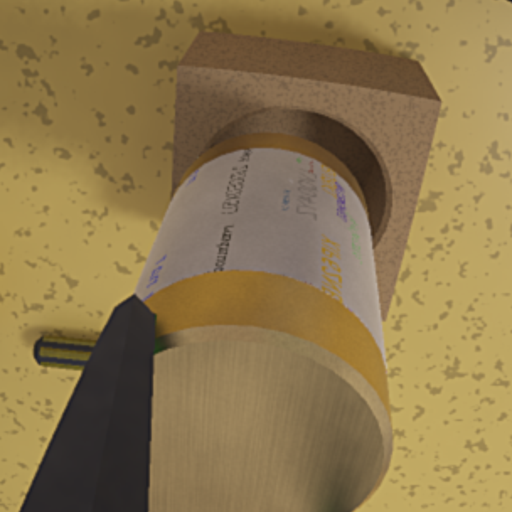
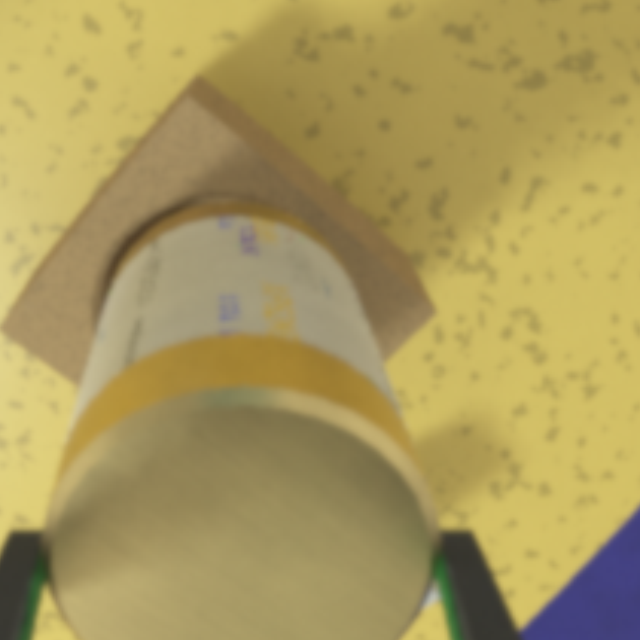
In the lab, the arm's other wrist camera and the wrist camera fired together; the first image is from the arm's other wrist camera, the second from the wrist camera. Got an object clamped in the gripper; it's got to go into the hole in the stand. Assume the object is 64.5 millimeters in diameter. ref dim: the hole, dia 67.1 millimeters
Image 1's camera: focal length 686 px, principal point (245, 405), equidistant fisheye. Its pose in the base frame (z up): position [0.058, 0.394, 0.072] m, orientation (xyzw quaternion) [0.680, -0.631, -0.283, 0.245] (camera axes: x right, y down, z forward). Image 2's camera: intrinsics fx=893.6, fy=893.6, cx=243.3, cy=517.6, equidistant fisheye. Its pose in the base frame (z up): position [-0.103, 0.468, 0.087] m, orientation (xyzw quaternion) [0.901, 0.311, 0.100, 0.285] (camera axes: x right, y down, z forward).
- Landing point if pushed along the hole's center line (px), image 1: (271, 200)
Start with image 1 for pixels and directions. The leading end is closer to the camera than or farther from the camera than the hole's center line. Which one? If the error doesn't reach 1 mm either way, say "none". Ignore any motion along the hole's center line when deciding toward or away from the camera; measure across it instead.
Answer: none
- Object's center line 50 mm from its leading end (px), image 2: (235, 410)
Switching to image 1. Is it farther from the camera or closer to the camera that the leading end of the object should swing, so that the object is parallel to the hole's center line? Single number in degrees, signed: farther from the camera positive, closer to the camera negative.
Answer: -1.0
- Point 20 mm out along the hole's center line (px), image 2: (217, 345)
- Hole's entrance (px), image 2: (218, 315)
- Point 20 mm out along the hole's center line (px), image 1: (289, 228)
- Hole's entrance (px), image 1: (290, 201)
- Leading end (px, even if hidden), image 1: (269, 221)
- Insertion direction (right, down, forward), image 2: [0.00, -0.58, 0.82]
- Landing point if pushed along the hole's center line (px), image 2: (232, 297)
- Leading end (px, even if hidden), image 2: (231, 319)
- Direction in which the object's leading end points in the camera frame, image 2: [-0.03, -0.57, 0.82]
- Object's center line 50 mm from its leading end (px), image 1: (258, 306)
